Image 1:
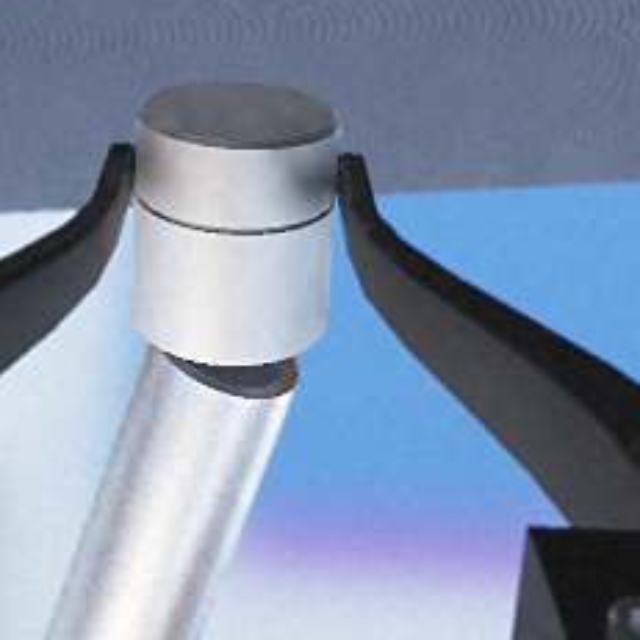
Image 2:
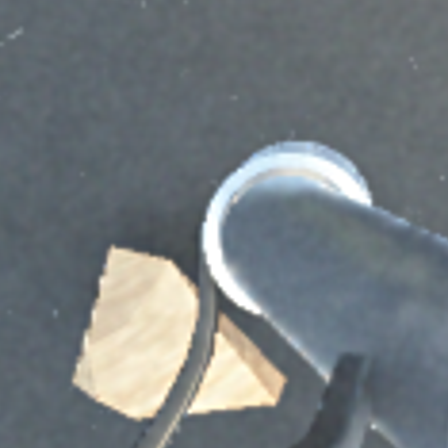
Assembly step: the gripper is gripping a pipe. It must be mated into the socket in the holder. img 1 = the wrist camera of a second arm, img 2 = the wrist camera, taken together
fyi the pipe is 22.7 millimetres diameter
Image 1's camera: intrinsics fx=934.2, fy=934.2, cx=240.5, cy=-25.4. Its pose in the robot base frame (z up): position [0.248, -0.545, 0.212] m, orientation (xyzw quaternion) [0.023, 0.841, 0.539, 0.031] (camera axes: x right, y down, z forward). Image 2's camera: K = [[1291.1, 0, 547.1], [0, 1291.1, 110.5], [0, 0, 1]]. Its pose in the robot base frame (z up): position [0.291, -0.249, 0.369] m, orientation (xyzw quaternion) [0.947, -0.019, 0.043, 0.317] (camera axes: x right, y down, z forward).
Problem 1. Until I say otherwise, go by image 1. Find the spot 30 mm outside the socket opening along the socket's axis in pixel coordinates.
[219, 491]

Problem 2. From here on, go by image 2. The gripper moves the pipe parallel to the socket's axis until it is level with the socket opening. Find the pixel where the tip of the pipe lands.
[289, 236]

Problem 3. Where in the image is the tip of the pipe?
[287, 242]

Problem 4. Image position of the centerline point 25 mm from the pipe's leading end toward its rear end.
[324, 267]

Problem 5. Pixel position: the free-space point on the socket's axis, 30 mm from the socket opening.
[278, 264]

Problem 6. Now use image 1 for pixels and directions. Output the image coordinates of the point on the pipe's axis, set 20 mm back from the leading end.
[184, 464]

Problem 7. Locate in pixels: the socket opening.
[228, 309]

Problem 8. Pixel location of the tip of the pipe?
[226, 348]

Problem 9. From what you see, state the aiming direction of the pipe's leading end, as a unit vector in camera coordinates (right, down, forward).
[0.32, -0.94, -0.14]

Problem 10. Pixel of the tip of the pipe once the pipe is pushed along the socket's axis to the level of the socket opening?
[228, 309]

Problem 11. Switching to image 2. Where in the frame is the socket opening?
[289, 235]

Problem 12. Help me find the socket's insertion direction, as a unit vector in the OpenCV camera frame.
[-0.14, -0.05, 0.99]

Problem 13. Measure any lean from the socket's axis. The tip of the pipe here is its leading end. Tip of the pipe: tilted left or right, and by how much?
Left by 15.9°

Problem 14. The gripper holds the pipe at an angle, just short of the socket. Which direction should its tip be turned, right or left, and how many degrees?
Right, 15.9 degrees

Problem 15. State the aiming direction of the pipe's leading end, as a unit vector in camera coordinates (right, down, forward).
[-0.41, -0.06, 0.91]

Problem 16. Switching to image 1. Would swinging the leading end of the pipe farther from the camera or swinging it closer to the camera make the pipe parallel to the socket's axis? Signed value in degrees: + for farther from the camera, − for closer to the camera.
-1.1
